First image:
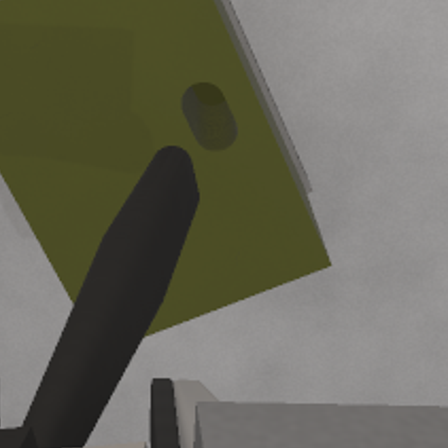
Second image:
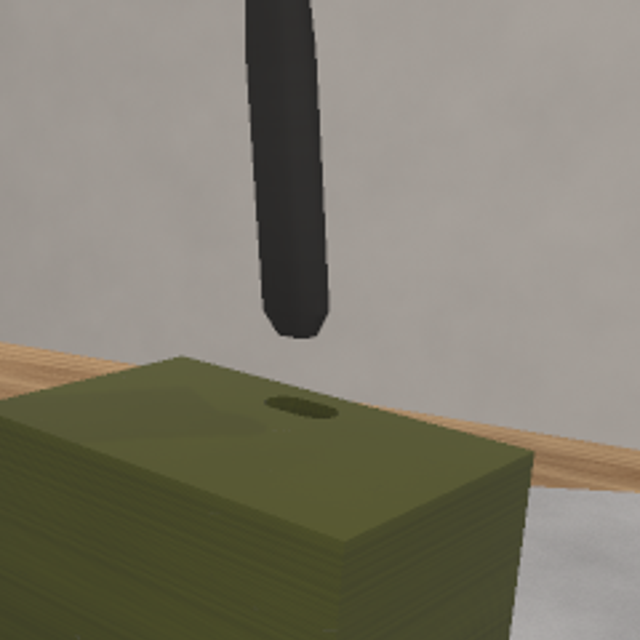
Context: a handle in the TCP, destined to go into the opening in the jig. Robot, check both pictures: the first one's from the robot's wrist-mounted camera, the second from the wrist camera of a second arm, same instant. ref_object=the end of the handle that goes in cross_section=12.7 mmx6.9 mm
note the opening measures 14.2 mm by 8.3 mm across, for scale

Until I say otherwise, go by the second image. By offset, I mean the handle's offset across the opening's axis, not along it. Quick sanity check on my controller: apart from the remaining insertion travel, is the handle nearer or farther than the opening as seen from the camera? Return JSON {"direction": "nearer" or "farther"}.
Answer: {"direction": "nearer"}
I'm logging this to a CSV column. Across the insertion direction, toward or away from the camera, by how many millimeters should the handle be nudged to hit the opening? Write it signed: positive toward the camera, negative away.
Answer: -8
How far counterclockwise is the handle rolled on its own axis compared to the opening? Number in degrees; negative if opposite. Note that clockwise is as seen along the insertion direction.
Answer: -12.0
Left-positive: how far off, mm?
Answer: 2 mm
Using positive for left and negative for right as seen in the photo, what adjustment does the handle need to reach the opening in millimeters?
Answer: -2 mm
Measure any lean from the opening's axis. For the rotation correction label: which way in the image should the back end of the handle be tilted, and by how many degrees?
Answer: Right, 7.3°
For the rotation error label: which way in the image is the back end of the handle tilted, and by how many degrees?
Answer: Left, 7.3°
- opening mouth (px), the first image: [209, 117]
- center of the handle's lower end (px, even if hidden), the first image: [179, 174]
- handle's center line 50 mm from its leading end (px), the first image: [124, 287]
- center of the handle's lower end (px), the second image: [297, 334]
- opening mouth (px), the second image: [301, 407]
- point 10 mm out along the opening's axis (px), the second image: [305, 350]
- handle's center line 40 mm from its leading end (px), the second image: [281, 79]
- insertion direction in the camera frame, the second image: [-0.04, 0.96, 0.29]
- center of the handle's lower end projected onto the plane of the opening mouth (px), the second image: [291, 420]
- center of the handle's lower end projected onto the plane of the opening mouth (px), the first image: [180, 149]
